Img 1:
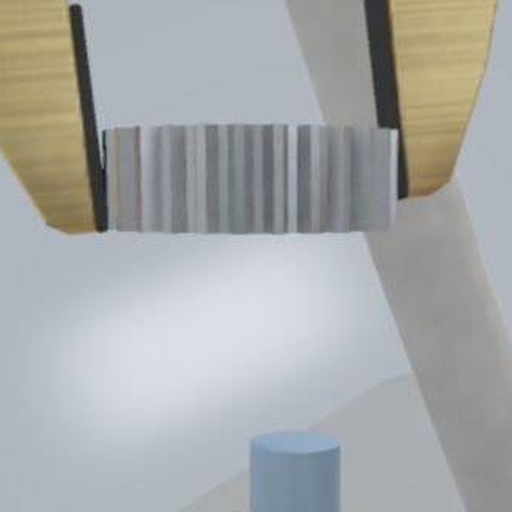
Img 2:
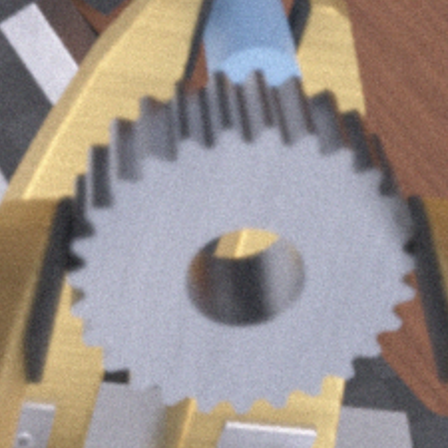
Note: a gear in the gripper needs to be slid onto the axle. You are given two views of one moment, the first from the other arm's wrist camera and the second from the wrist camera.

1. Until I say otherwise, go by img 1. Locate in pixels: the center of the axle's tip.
[295, 441]
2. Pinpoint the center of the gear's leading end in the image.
[251, 227]
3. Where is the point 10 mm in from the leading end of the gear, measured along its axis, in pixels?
[251, 150]
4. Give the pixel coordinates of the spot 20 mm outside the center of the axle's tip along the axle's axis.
[295, 295]
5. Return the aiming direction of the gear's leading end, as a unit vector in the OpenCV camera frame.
[0.00, 0.99, 0.15]
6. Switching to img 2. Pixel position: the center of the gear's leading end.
[235, 211]
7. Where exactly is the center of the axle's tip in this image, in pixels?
[257, 88]
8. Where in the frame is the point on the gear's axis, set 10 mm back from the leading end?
[243, 265]
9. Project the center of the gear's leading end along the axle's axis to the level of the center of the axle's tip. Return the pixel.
[215, 85]
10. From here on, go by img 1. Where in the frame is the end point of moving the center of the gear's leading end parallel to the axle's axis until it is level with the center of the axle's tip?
[252, 442]
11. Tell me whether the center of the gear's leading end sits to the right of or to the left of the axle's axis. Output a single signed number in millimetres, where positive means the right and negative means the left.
-5.8
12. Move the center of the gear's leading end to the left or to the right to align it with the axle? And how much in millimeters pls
Right, 5.8 mm
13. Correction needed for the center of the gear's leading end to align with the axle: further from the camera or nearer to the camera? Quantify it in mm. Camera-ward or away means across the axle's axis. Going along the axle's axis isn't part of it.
Further, 0.5 mm
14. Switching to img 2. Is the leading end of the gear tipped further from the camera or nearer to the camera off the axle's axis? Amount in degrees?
0.0 degrees
